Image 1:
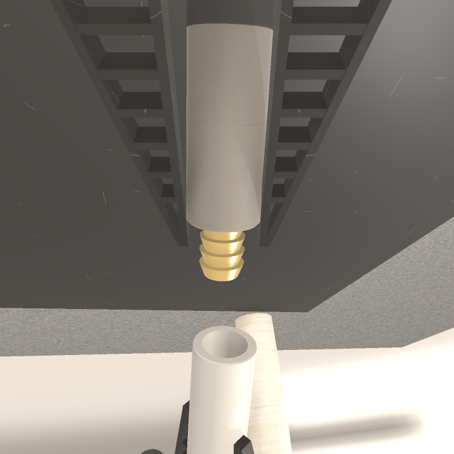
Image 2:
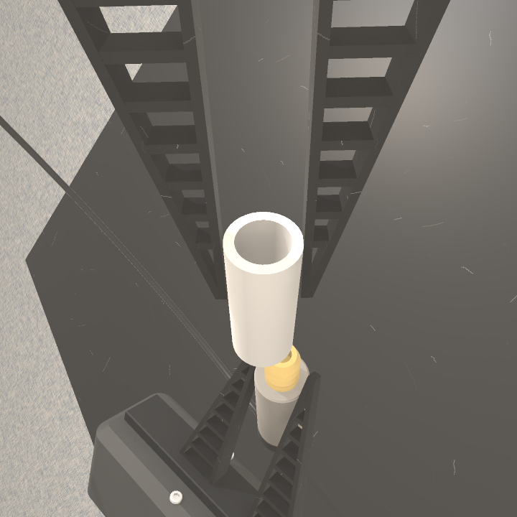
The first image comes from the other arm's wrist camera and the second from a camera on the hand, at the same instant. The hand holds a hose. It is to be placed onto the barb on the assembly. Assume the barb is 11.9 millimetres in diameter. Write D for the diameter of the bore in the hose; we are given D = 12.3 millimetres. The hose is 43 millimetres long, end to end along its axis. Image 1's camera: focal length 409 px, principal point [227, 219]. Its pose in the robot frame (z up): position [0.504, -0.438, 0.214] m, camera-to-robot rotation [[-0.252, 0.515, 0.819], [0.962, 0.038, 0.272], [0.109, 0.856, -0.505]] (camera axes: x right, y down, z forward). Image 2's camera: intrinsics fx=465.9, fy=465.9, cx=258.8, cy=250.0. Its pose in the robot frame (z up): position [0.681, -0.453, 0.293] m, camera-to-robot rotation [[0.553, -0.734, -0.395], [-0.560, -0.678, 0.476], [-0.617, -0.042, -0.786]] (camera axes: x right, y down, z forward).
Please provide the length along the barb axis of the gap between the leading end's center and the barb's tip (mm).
17.0 mm
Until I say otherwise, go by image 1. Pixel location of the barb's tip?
[221, 273]
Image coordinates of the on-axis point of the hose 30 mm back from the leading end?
[217, 431]
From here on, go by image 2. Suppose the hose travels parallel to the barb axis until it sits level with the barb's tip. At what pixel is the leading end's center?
[263, 366]
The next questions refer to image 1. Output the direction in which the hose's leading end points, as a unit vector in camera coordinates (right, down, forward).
[0.07, -0.95, -0.32]
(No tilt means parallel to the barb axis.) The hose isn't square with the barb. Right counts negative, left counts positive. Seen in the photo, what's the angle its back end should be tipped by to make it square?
-2.0°
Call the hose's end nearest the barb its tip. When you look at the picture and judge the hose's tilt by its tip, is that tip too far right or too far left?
The tip is too far right.
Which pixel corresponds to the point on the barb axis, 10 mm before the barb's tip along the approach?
[220, 305]
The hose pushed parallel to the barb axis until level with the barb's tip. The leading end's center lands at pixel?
[227, 286]
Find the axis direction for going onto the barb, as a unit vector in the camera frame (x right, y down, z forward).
[0.04, -0.95, -0.32]
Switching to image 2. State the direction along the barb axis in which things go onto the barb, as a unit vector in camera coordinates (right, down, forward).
[0.02, 0.65, 0.76]
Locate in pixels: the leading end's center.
[262, 339]
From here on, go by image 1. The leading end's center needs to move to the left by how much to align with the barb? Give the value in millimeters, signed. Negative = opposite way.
1.7
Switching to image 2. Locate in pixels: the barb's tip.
[282, 354]
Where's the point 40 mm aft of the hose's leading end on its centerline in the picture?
[263, 251]
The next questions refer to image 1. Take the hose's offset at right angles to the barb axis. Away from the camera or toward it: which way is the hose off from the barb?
toward
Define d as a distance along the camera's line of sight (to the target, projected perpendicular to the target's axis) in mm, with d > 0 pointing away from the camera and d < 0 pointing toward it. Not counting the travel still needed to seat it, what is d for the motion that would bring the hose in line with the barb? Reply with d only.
7.1
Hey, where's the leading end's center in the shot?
[224, 343]
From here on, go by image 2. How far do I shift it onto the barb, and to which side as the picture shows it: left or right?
5.9 mm to the right
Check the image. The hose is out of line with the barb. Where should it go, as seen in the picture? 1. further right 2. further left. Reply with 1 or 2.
1
